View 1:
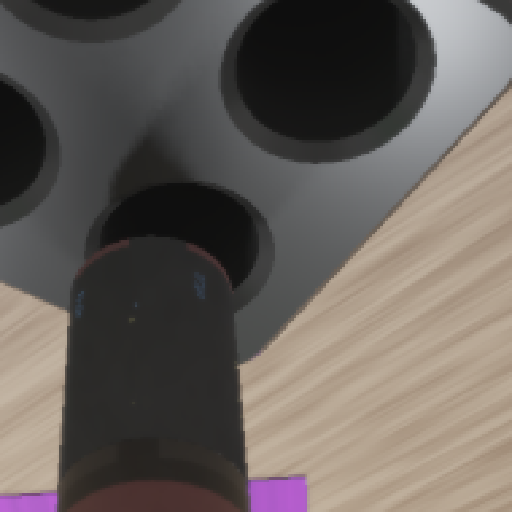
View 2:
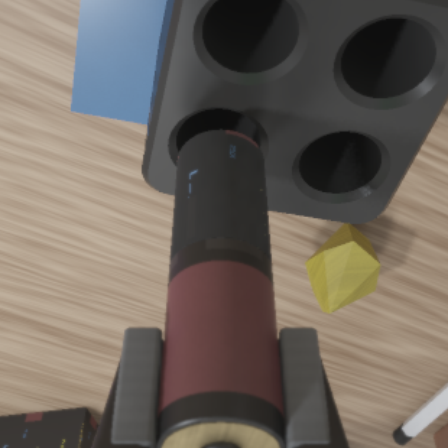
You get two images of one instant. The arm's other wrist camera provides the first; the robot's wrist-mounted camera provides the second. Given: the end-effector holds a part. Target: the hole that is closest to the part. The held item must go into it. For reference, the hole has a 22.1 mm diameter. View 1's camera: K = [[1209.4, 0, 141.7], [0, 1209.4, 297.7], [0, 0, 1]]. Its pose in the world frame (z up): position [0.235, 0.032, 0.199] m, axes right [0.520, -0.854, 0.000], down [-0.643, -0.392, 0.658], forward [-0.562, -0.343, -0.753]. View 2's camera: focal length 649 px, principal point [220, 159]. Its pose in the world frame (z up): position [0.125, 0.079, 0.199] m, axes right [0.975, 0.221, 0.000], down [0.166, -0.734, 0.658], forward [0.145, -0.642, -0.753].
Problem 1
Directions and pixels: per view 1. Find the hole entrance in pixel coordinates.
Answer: [179, 257]
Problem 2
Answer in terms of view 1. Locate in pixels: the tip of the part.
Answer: [151, 298]
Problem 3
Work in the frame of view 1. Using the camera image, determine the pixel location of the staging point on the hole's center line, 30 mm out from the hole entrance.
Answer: [185, 417]
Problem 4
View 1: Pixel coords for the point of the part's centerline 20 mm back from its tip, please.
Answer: [152, 411]
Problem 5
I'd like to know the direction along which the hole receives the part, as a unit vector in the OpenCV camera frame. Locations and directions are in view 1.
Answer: [0.00, -0.66, 0.75]
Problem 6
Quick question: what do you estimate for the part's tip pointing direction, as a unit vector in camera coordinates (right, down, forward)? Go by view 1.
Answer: [0.00, -0.66, 0.75]
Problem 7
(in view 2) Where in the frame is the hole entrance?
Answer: [218, 147]
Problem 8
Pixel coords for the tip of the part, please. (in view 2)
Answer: [220, 162]
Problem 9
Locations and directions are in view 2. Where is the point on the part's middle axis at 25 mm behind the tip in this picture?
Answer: [220, 240]
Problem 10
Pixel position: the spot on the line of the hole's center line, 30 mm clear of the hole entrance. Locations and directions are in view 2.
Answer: [218, 234]
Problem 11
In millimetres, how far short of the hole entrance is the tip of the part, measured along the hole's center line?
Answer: 11 mm
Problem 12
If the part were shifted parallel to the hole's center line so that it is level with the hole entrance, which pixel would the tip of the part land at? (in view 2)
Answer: [220, 134]
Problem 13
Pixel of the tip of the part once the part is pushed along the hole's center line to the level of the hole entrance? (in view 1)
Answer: [150, 246]
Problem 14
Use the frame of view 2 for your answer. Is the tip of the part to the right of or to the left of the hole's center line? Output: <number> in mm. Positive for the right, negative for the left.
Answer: 1
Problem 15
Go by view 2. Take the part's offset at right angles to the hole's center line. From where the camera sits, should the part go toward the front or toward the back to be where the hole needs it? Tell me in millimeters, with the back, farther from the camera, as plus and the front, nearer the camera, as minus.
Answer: +4 mm
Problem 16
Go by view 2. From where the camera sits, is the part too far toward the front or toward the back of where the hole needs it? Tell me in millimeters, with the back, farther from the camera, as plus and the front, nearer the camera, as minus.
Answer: -4 mm
